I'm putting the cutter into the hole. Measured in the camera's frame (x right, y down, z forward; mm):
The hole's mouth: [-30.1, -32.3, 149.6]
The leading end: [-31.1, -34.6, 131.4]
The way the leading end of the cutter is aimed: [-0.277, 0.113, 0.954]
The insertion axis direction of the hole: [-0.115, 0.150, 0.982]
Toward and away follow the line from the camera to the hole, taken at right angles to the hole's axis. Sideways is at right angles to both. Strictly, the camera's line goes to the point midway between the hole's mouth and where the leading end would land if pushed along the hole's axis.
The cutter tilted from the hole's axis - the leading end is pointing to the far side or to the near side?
far side
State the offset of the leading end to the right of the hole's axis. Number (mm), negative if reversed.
-3.1
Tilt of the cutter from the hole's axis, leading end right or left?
left
